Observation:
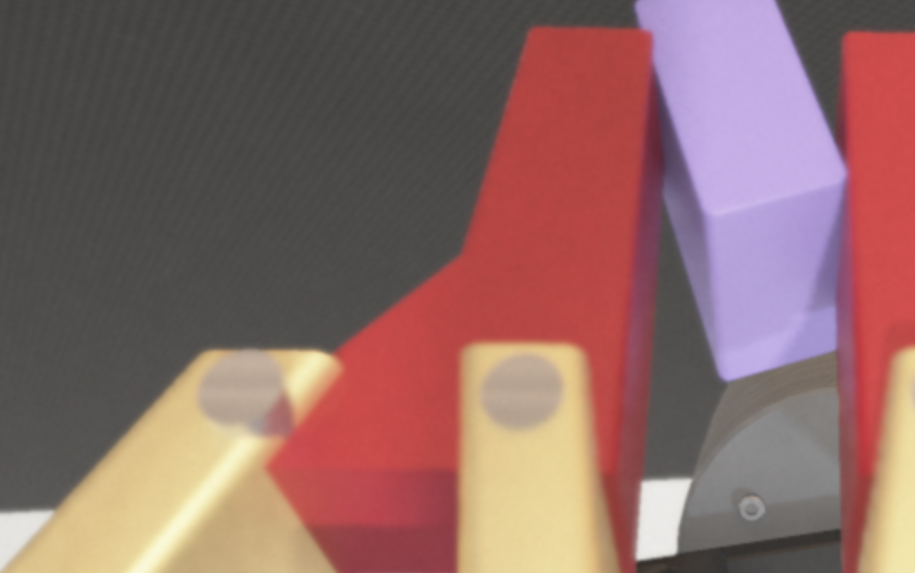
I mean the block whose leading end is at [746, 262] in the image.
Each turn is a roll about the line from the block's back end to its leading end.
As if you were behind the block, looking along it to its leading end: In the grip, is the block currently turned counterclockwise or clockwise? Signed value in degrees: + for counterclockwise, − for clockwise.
17
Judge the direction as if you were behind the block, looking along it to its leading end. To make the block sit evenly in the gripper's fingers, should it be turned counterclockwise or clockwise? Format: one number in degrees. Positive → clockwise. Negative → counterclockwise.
17
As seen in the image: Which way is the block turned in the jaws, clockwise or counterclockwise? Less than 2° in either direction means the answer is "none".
counterclockwise
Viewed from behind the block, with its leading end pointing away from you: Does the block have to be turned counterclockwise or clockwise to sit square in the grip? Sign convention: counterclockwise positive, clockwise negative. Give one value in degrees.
-17
